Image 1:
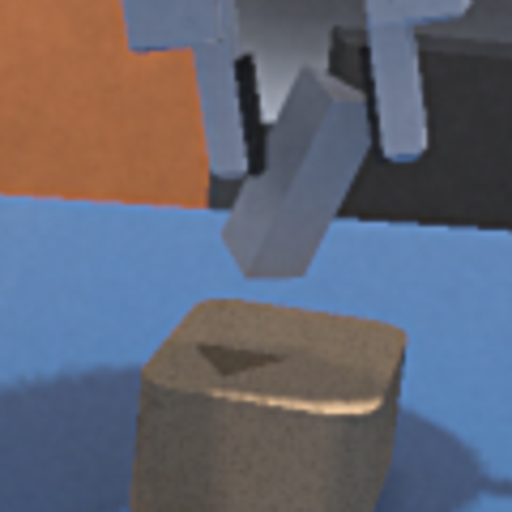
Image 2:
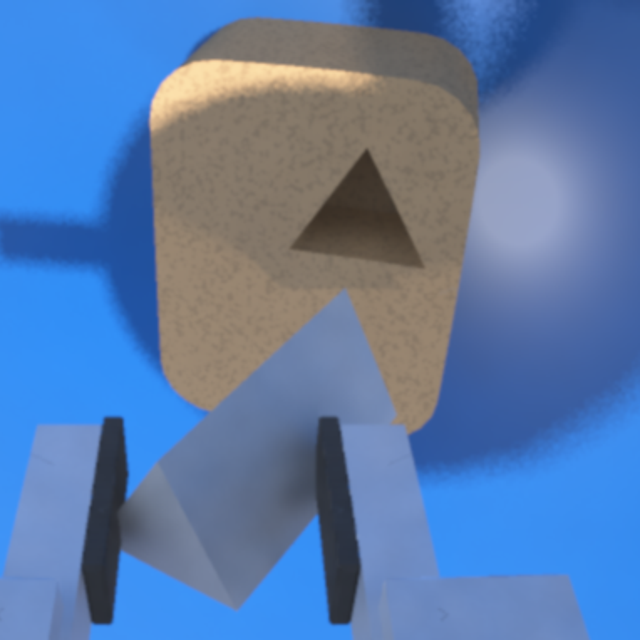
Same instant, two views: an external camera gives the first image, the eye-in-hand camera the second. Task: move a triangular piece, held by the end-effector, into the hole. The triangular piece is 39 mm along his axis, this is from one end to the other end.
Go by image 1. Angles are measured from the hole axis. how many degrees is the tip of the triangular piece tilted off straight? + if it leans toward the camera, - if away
-4°

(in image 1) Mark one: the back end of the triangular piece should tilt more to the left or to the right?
left

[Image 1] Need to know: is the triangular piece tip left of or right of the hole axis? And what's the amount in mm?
2.1 mm right

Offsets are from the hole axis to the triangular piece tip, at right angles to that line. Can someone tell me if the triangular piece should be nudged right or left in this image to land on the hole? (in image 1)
It should be nudged left.

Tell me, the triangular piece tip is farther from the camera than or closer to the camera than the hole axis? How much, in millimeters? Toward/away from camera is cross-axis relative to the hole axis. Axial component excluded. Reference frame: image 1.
12.2 mm farther

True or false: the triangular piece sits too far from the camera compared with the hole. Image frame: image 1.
True

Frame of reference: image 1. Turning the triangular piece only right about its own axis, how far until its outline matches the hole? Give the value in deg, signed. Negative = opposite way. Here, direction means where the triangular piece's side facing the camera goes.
0
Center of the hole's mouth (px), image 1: (235, 358)
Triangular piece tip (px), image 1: (256, 263)
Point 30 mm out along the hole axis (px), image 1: (251, 207)
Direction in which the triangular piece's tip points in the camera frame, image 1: [-0.45, 0.85, 0.28]
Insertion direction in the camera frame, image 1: [-0.13, 0.96, 0.26]
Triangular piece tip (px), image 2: (338, 358)
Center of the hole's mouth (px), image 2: (360, 223)
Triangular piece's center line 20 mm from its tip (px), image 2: (258, 440)
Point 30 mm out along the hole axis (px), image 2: (329, 339)
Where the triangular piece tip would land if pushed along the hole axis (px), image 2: (353, 298)
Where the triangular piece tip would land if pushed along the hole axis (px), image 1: (248, 339)
